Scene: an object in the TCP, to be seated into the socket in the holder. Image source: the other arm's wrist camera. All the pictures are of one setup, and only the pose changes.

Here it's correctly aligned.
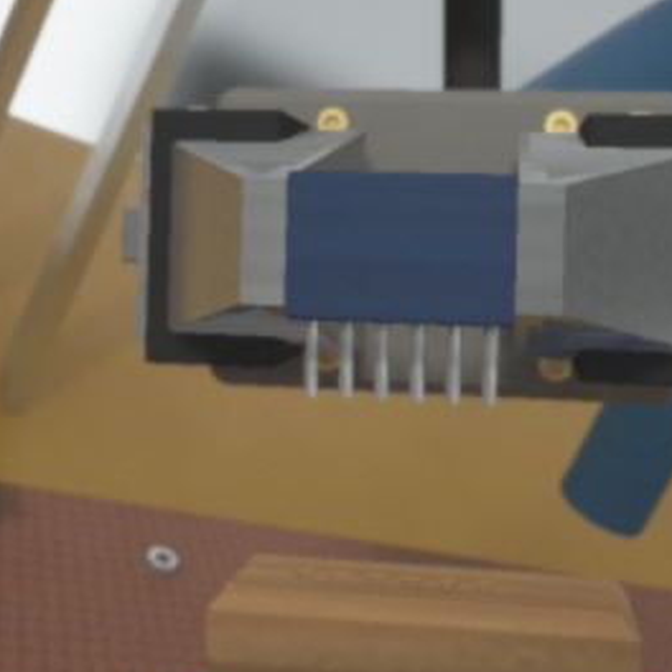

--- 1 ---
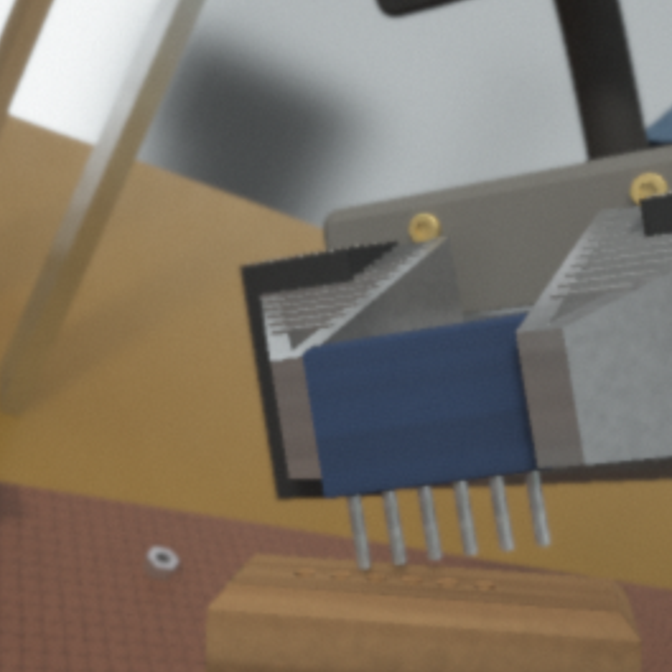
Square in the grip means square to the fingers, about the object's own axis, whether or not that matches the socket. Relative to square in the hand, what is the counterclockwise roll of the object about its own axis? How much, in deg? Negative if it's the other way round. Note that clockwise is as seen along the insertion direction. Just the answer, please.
+19
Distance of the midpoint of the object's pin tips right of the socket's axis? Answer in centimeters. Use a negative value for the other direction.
+0.57
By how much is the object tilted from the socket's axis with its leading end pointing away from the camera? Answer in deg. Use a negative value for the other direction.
-1
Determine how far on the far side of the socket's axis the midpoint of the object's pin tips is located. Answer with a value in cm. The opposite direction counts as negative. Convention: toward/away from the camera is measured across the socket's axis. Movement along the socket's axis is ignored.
-0.04
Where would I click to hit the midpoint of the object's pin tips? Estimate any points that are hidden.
(453,555)
